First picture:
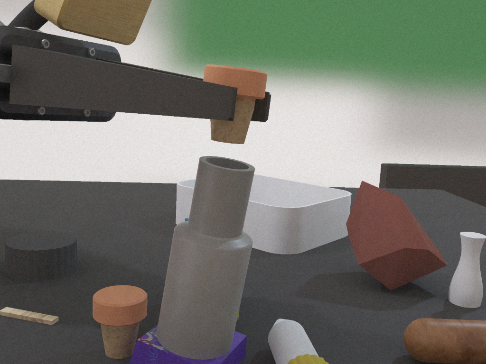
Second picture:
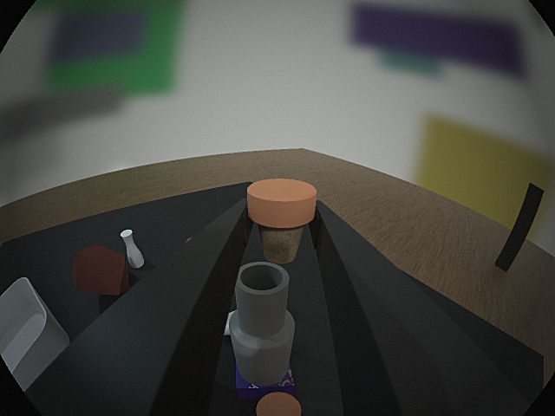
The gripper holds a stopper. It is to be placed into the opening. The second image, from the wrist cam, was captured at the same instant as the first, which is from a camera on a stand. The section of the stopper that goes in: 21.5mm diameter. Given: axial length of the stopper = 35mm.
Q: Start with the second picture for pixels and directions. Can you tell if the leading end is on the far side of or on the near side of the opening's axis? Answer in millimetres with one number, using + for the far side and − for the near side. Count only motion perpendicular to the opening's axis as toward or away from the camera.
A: 3.0

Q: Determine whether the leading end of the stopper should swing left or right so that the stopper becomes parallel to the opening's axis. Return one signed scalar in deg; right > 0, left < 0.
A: -2

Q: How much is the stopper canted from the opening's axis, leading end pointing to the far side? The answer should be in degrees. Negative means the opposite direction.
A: 5

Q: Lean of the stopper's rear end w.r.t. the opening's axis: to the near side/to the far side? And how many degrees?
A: near side, 5°
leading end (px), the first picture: (227, 141)
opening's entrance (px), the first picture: (227, 163)
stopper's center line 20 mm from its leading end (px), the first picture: (232, 100)
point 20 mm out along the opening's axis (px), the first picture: (234, 125)
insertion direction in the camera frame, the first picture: [-0.19, 0.95, 0.23]
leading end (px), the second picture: (280, 253)
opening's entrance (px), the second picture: (261, 276)
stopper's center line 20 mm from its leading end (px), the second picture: (281, 218)
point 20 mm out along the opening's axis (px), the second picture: (261, 243)
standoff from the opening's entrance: 12.7 mm
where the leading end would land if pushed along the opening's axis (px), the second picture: (279, 273)
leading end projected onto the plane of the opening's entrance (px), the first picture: (222, 166)

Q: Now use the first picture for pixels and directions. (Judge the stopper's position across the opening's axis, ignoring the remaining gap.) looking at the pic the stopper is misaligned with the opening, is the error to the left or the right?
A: to the left

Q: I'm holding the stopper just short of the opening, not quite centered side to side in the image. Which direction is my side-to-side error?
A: Leftward.

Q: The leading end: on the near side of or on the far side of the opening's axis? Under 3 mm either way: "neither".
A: near side

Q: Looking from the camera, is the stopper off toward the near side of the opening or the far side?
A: Near side

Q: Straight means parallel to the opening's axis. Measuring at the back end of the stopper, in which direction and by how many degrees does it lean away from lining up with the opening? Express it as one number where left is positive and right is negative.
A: +4°

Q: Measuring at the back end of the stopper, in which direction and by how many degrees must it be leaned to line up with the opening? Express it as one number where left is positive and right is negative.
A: -4°
